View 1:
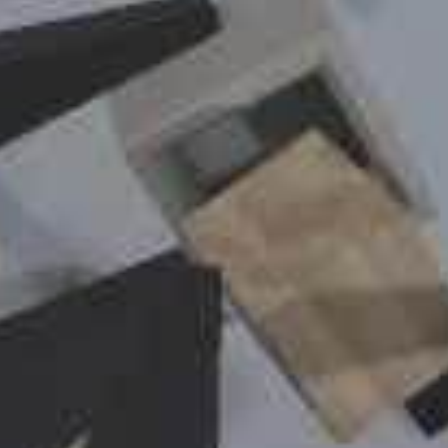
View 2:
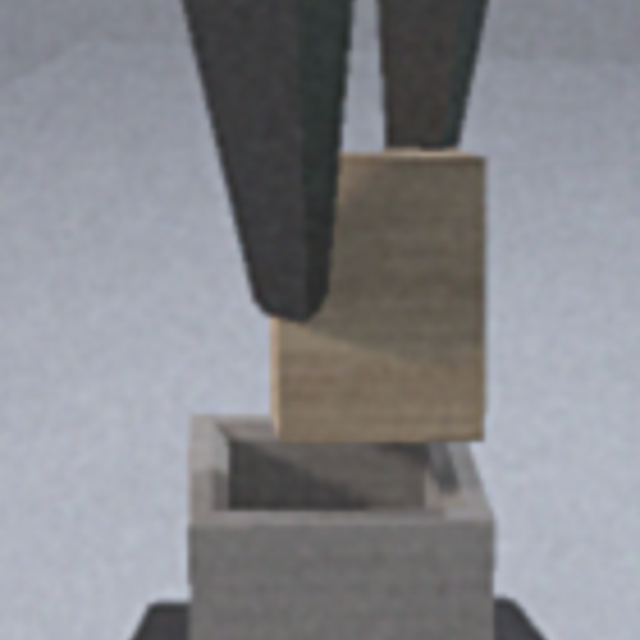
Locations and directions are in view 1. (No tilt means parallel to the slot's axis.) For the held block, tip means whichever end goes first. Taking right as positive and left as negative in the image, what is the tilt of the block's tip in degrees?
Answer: -12°

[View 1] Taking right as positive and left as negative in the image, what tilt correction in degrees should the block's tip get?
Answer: 12°

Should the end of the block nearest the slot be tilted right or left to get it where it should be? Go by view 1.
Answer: right

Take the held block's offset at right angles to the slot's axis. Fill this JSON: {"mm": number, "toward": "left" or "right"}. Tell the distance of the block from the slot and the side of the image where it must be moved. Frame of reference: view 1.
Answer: {"mm": 1.9, "toward": "right"}

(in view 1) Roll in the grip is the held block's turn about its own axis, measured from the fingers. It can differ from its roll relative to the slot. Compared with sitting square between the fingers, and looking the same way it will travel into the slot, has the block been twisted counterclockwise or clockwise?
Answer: counterclockwise

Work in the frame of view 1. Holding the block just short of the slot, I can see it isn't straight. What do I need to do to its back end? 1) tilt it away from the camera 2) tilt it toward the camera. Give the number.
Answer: 1

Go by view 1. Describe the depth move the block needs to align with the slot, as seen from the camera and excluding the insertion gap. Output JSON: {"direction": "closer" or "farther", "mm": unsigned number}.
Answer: {"direction": "closer", "mm": 3.9}

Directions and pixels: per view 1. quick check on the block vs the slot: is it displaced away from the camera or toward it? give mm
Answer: away from the camera, 3.9 mm
